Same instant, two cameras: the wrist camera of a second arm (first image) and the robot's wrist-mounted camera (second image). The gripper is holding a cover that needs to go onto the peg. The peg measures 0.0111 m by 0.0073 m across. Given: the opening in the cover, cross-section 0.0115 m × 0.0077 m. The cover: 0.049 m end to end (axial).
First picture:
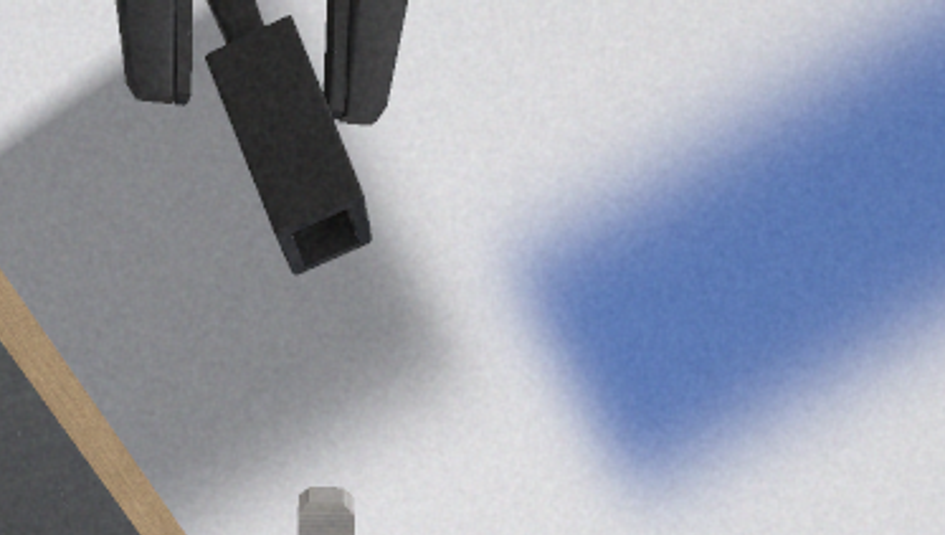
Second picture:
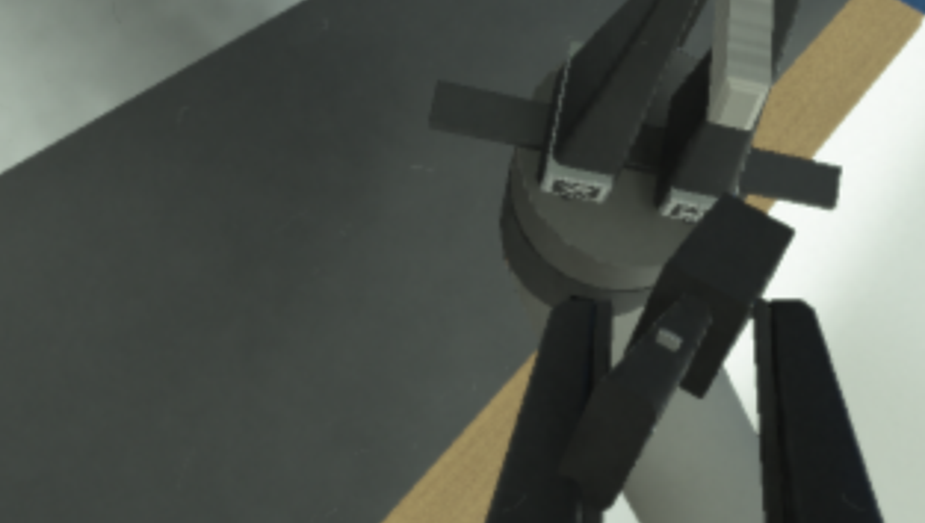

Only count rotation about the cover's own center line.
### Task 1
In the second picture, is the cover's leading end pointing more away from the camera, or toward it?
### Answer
Away
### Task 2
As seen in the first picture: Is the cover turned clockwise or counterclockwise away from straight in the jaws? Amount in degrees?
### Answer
Counterclockwise, 23°
